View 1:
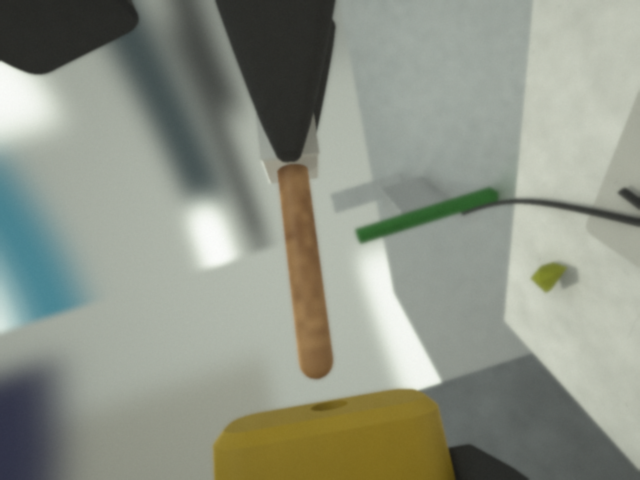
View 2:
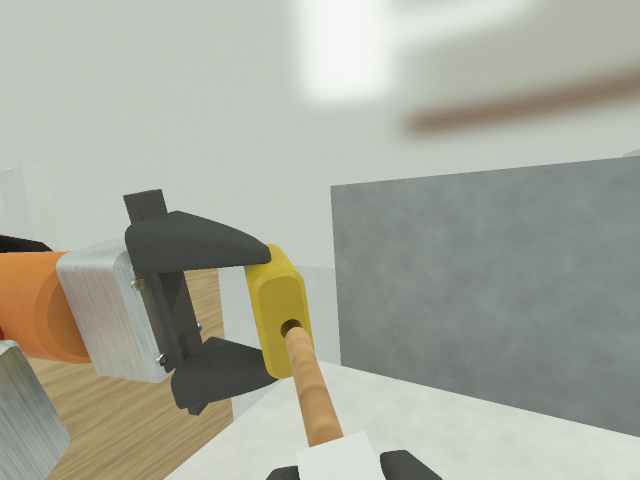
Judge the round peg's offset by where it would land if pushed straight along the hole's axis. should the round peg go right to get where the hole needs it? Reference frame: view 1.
yes
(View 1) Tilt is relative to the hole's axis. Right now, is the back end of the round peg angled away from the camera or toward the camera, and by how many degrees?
Toward the camera, 5 degrees
